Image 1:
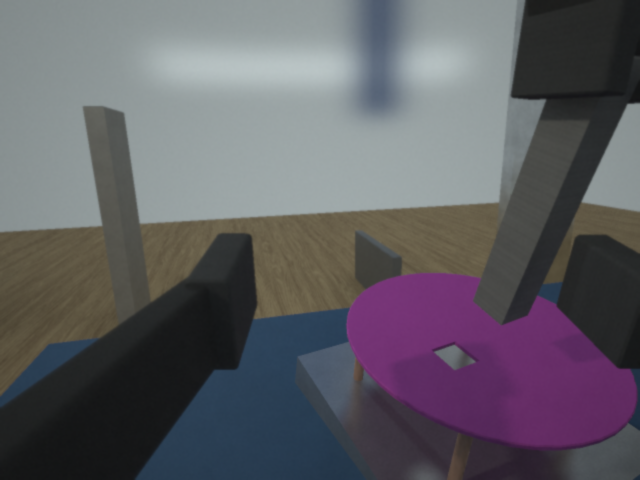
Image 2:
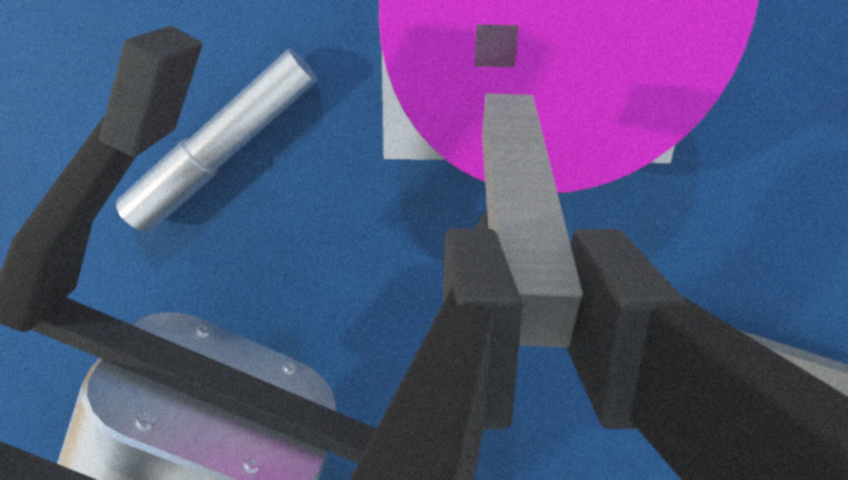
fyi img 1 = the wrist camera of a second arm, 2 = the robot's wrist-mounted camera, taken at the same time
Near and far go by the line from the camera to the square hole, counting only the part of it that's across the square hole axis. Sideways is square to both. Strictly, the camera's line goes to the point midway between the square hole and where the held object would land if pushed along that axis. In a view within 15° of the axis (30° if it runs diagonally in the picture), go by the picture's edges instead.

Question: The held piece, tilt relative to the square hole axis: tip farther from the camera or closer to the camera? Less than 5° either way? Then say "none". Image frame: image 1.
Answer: farther
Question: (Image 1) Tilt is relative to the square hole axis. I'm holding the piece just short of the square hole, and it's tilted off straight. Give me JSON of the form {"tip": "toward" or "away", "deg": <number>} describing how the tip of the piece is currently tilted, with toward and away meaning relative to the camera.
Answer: {"tip": "away", "deg": 8}
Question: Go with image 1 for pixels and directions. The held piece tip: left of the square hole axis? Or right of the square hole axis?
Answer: right
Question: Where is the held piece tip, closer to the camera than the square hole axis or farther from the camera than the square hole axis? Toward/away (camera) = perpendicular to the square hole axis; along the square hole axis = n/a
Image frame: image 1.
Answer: closer
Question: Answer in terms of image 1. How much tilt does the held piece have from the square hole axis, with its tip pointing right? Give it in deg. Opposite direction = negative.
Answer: -6
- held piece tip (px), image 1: [499, 308]
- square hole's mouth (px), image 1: [455, 355]
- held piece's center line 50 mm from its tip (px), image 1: [554, 177]
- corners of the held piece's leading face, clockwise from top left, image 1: [472, 301], [498, 293], [527, 316], [501, 326]
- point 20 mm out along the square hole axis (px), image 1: [463, 313]
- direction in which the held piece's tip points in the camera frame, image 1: [-0.09, 0.85, 0.52]
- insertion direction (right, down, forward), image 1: [-0.06, 0.93, 0.38]
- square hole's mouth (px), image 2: [496, 46]
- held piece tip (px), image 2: [506, 115]
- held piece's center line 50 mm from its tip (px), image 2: [521, 214]
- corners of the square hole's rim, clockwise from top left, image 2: [476, 24], [519, 24], [515, 68], [474, 68]
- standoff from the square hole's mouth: 30.1 mm
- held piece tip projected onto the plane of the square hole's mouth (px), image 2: [495, 89]
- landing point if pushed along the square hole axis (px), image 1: [482, 376]
